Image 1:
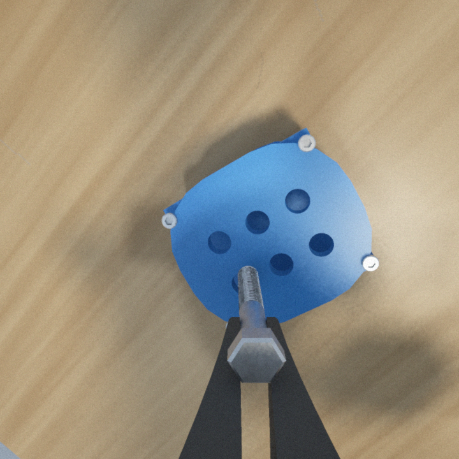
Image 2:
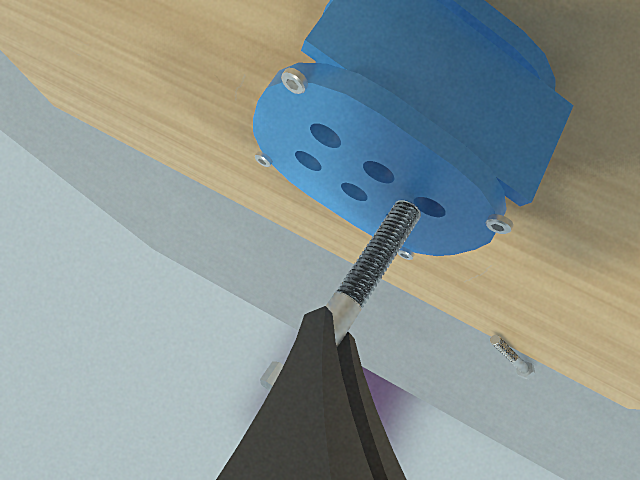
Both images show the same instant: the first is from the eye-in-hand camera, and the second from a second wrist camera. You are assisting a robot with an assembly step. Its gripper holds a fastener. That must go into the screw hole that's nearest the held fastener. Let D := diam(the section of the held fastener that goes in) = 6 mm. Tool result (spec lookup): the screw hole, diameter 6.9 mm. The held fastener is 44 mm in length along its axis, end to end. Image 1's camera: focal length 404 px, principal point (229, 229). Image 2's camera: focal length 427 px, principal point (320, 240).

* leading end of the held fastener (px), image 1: (247, 275)
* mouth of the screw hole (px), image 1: (243, 283)
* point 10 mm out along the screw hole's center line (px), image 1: (239, 296)
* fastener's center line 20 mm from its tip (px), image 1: (251, 305)
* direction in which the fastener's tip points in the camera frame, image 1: [0.01, -0.25, 0.97]
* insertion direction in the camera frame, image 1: [0.14, -0.23, 0.96]
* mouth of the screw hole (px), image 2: (429, 207)
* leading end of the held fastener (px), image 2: (408, 209)
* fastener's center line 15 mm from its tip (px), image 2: (371, 265)
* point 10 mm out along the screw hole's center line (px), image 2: (408, 248)
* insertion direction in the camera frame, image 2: [0.49, -0.83, 0.28]
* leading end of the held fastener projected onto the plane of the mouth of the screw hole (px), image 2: (412, 201)
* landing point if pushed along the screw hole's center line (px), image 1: (248, 272)
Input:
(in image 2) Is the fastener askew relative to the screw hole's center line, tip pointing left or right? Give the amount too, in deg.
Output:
4° right
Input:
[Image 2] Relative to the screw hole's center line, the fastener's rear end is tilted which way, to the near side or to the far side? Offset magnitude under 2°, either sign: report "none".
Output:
near side
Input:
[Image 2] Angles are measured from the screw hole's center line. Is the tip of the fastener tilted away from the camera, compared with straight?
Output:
Yes
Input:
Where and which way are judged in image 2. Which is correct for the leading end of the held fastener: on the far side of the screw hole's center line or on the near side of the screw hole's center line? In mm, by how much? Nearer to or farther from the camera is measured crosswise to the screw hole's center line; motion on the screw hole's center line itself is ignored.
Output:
1.1 mm to the far side
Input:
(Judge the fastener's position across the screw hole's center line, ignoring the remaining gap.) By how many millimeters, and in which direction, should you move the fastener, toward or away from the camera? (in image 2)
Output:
1.1 mm toward the camera
